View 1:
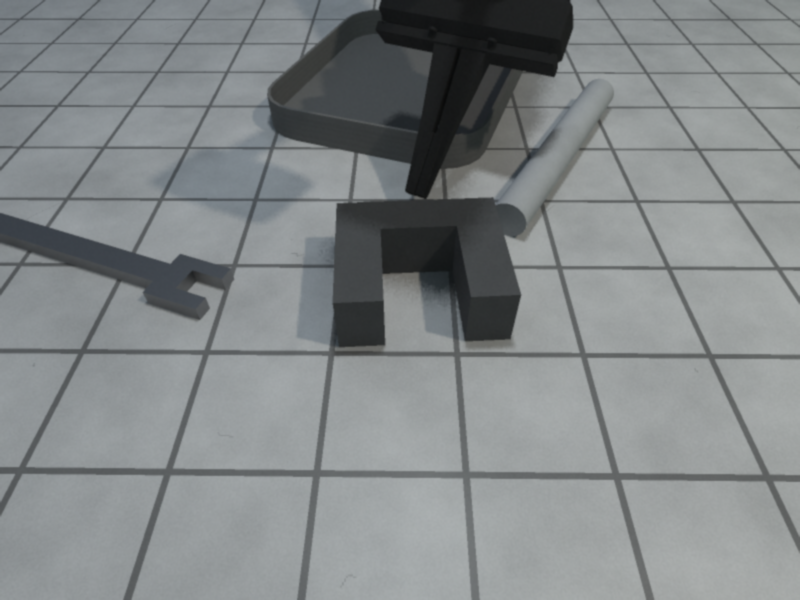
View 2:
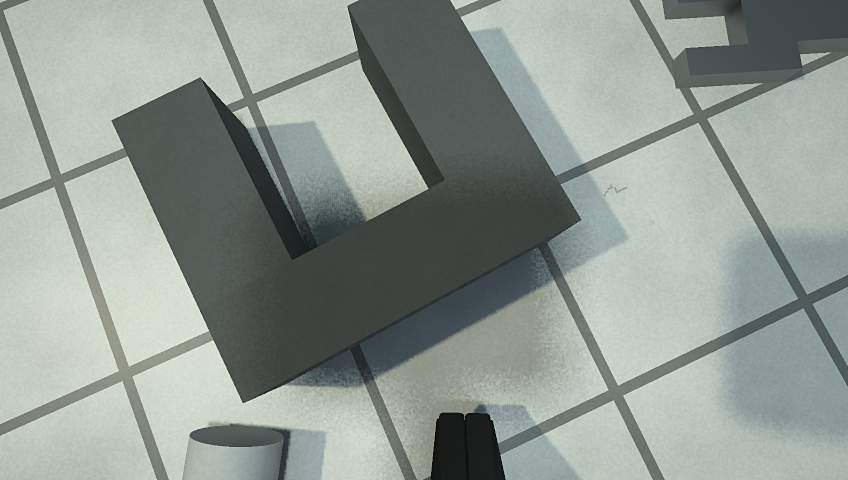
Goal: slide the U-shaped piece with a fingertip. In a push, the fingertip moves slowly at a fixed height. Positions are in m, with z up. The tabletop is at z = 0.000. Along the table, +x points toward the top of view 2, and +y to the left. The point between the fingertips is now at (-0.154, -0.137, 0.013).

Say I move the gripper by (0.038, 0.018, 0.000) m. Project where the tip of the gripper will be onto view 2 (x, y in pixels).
(387, 260)

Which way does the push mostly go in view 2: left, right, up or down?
up

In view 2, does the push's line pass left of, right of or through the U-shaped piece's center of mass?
Through it

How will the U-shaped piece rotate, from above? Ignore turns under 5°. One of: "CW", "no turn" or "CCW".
no turn

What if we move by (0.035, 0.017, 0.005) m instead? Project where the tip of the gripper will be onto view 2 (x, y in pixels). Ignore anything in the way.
(389, 269)
